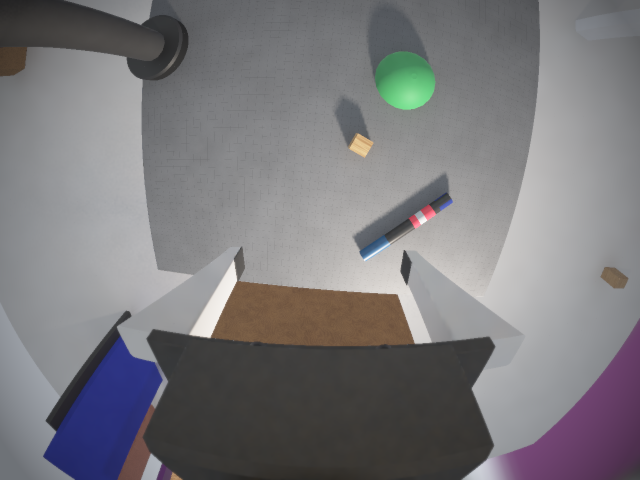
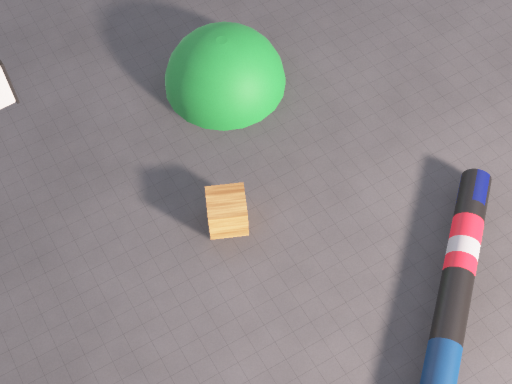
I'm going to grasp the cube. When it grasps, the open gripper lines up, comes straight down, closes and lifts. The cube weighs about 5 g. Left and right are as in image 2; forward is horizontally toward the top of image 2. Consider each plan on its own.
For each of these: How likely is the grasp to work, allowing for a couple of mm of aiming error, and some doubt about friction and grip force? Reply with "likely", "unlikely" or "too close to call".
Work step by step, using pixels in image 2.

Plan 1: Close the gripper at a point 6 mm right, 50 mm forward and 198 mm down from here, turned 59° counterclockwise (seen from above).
Open fingertips: [220, 164] and [224, 306]
Their height above the table: 6 mm
Way in: clear.
The fingers overlap it by 14 mm from their tips.
Width at the pads: 20 mm
Once gripped, the pads press on it head-on.
Weight: about 5 g
Center of mass: [227, 211], 4 mm horizontally from the middle of where it's gripped
The pads can hold that.
Answer: likely

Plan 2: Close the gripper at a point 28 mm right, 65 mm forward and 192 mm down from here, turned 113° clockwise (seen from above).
Open fingertips: [248, 137] and [281, 272]
Their height above the table: 11 mm
Way in: clear.
Between the pads: nothing. They close 2 mm to the side of it.
Answer: unlikely

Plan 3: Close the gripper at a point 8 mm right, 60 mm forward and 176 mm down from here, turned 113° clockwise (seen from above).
Open fingertips: [209, 126] and [239, 265]
Their height above the table: 28 mm
Way in: clear.
Between the pads: nothing. They close 7 mm short of it.
Answer: unlikely
